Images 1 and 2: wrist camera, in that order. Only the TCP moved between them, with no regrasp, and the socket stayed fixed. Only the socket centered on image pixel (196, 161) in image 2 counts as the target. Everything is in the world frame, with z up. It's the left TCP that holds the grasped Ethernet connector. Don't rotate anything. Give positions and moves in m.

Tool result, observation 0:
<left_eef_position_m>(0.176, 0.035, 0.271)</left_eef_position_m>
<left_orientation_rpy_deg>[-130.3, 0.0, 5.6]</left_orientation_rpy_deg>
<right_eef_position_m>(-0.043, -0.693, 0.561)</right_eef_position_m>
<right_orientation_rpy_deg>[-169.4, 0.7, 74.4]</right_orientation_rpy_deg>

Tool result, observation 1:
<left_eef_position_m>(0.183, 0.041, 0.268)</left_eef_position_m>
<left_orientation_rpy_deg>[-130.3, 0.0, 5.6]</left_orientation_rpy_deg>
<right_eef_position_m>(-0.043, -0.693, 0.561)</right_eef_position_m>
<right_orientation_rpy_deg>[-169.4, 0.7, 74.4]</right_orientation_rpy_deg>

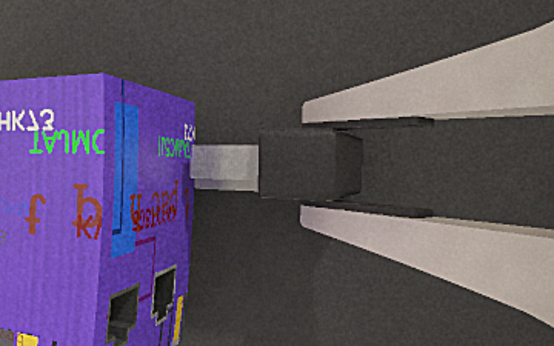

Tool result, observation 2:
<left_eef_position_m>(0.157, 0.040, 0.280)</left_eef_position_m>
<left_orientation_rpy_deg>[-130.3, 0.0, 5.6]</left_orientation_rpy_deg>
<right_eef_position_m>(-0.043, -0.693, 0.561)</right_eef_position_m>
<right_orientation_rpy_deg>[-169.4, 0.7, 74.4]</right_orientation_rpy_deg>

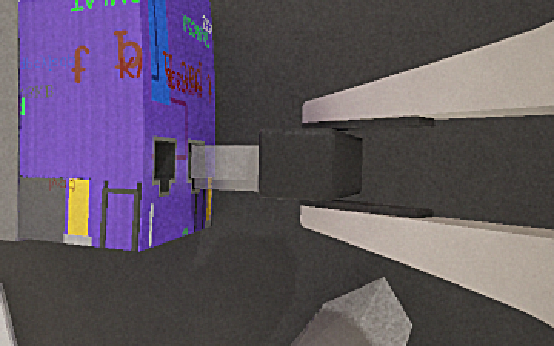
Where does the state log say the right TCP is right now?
(-0.043, -0.693, 0.561)
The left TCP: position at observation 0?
(0.176, 0.035, 0.271)
